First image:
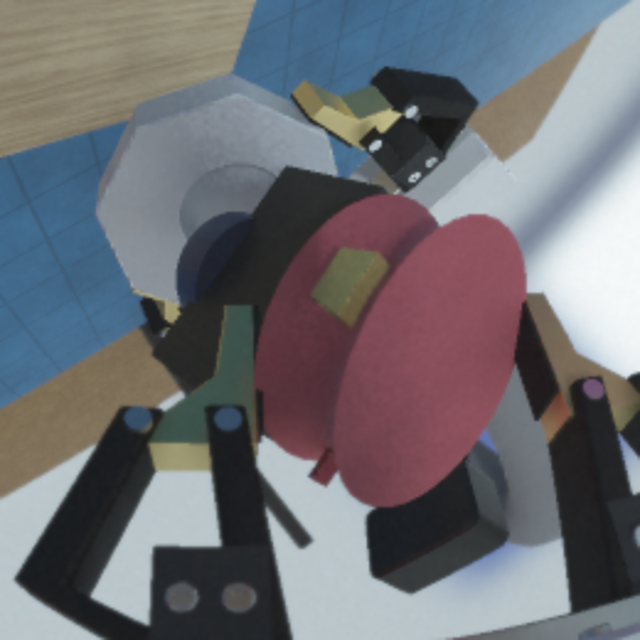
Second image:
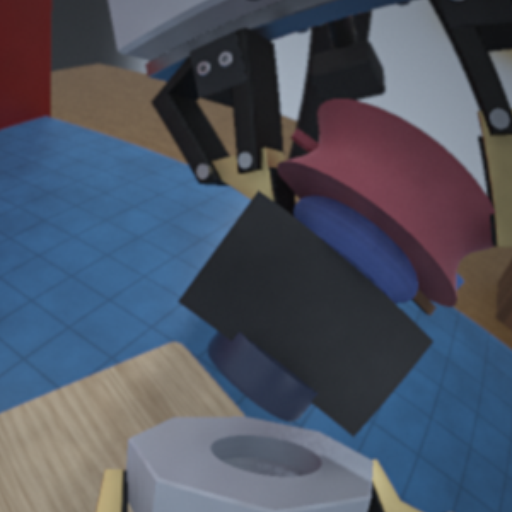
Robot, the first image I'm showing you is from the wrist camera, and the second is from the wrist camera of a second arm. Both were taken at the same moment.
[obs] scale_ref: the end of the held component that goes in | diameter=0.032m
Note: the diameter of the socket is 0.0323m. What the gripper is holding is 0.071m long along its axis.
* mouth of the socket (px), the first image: x=236, y=214
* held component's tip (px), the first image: x=225, y=269
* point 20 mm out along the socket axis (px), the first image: x=246, y=253
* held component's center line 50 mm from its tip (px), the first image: x=366, y=333
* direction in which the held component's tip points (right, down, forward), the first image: [-0.59, -0.15, 0.79]
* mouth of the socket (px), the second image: x=266, y=453
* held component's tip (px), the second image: x=251, y=383
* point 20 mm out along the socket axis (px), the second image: x=277, y=384
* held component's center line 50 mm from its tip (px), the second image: x=365, y=236
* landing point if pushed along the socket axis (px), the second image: x=241, y=451
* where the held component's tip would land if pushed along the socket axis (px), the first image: x=218, y=230

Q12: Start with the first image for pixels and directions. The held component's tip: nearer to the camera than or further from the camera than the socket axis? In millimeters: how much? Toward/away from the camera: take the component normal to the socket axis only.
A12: further, 3.8 mm

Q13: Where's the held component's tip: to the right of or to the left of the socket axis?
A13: left

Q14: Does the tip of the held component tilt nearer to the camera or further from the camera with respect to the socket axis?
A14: further

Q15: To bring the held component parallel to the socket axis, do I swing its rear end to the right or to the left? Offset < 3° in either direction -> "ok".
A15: left

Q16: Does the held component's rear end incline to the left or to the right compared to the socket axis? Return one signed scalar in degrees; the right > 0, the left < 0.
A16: 31

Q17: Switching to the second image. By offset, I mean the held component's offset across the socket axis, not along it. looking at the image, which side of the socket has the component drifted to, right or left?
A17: left

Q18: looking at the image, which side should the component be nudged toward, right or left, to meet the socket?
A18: right
